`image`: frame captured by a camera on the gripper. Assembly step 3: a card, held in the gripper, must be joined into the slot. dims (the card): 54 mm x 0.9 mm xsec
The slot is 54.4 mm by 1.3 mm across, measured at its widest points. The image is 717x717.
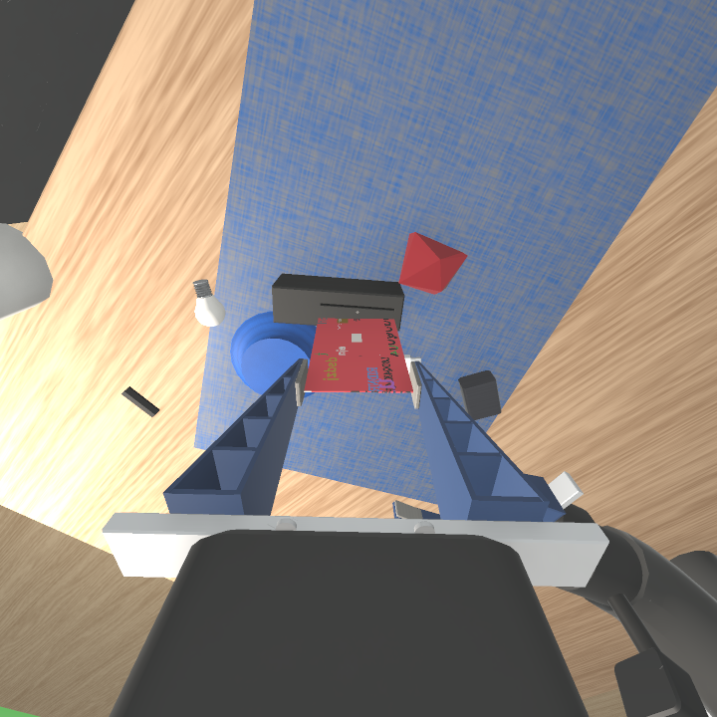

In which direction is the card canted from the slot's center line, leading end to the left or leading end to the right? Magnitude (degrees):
1.1° left
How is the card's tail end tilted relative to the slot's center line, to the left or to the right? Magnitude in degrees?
1.1° right
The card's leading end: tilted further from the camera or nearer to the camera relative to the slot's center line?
nearer
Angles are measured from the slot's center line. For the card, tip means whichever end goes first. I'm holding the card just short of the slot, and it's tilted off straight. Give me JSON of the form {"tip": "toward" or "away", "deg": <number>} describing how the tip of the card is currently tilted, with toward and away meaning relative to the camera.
{"tip": "toward", "deg": 3.0}
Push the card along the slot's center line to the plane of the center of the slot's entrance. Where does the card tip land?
[356, 313]
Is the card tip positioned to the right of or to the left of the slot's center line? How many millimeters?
1.0 mm left
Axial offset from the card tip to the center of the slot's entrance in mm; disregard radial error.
10.7 mm
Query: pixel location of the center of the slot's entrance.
[357, 307]
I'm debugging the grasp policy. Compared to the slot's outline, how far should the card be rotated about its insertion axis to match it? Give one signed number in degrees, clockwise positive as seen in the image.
3.2°
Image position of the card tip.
[356, 319]
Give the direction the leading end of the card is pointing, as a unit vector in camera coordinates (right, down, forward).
[-0.02, -0.52, 0.85]
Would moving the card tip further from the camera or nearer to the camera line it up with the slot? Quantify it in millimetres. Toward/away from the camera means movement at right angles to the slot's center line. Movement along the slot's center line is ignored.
5.2 mm nearer
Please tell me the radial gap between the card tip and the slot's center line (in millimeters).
5.3
